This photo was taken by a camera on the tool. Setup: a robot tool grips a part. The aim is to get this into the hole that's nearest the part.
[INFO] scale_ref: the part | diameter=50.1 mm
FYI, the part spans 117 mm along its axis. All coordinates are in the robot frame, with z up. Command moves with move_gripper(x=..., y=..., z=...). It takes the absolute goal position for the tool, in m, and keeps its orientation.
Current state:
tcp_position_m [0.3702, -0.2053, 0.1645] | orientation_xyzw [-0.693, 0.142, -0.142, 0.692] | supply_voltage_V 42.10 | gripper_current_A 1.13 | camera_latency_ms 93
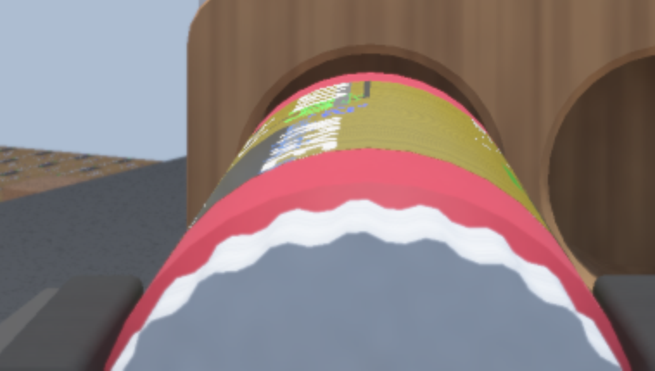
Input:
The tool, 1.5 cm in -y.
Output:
move_gripper(x=0.3702, y=-0.2203, z=0.1645)
